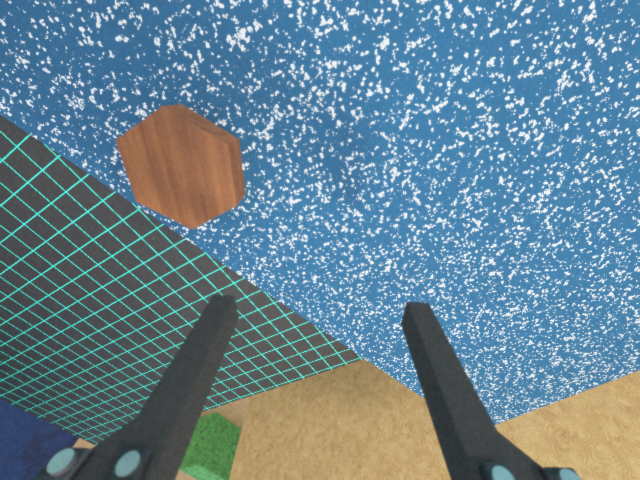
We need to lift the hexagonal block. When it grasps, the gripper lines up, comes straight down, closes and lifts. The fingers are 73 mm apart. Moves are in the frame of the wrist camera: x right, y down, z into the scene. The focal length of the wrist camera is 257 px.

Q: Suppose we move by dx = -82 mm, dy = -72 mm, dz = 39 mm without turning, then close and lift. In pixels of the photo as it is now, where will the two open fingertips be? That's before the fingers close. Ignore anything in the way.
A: (120, 169) and (243, 172)

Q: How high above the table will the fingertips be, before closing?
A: 14 mm

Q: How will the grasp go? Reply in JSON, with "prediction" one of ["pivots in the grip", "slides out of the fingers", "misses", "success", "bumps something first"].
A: {"prediction": "success"}

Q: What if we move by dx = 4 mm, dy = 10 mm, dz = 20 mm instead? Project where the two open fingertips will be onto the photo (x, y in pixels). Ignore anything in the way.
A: (257, 316) and (398, 321)

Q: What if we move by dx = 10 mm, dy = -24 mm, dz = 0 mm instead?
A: (259, 253) and (426, 259)
